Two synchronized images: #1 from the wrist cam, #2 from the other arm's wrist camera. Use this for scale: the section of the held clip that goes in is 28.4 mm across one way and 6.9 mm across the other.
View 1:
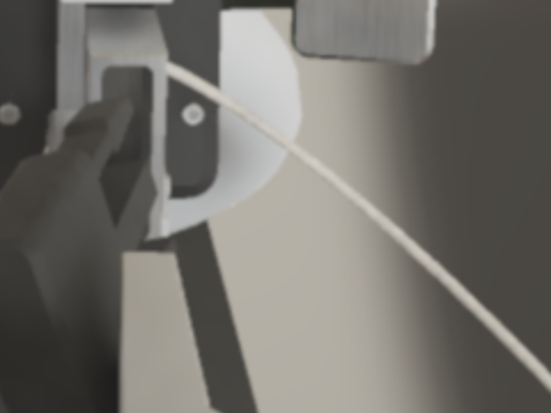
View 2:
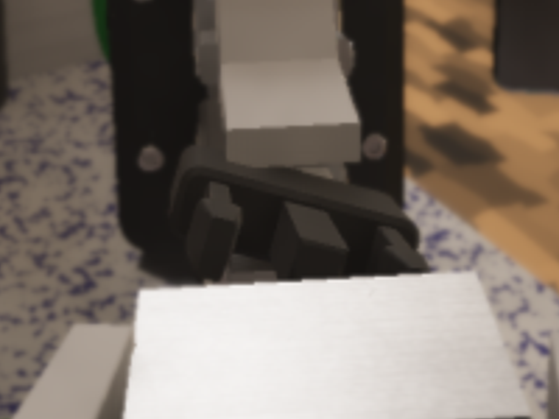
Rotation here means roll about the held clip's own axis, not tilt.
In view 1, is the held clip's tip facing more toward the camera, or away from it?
away

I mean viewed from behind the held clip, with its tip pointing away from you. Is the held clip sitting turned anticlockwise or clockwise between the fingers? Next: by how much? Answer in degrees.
18 degrees anticlockwise
